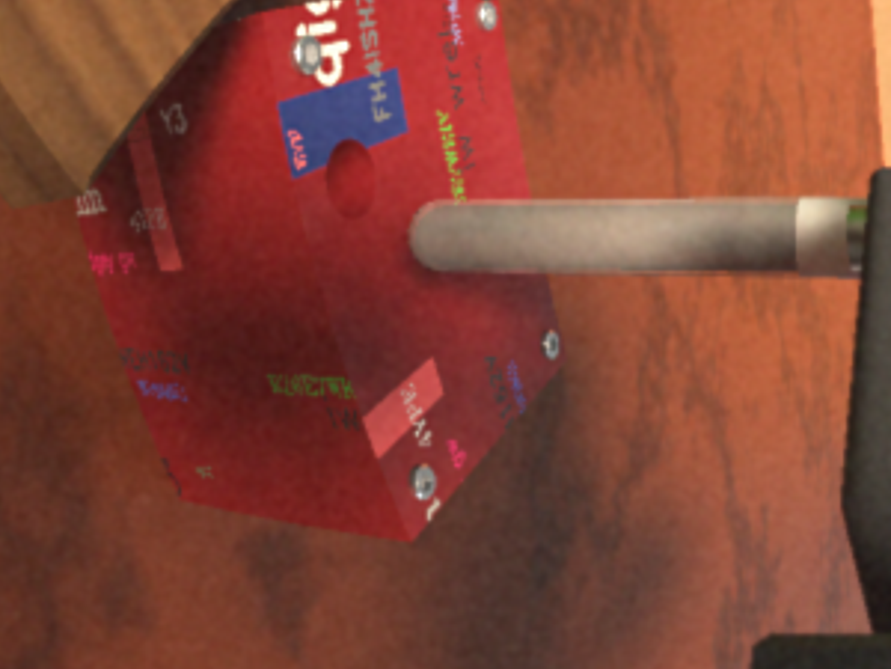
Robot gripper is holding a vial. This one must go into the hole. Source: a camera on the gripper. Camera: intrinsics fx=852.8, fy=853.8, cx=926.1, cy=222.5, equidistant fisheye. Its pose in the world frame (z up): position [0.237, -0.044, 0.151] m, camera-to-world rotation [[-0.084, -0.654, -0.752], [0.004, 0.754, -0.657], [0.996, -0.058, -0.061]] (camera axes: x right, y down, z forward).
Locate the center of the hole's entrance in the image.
(351, 178)
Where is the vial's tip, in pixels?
(414, 235)
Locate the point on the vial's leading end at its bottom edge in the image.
(415, 251)
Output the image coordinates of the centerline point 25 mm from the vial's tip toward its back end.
(605, 237)
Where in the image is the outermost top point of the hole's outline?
(349, 138)
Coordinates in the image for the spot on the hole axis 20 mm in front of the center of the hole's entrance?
(487, 163)
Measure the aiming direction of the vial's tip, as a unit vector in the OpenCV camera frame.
[-1.00, 0.00, 0.01]
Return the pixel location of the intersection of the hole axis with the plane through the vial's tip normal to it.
(392, 174)
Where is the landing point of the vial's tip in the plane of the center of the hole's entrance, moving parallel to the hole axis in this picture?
(374, 238)
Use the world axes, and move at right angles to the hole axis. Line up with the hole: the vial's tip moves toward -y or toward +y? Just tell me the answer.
-y
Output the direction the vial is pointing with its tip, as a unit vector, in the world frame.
[0.08, -0.01, -1.00]
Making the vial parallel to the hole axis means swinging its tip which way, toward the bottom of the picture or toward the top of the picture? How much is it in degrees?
4° down
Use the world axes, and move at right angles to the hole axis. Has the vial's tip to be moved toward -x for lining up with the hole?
no
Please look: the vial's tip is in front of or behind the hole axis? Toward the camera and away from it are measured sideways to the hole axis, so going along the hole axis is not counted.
behind
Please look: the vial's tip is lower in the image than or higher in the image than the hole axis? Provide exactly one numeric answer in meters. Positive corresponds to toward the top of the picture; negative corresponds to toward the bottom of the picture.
-0.007
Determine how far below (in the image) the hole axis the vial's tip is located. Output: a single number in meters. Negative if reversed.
0.007
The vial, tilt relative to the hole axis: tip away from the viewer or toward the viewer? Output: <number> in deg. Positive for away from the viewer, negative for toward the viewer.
-3
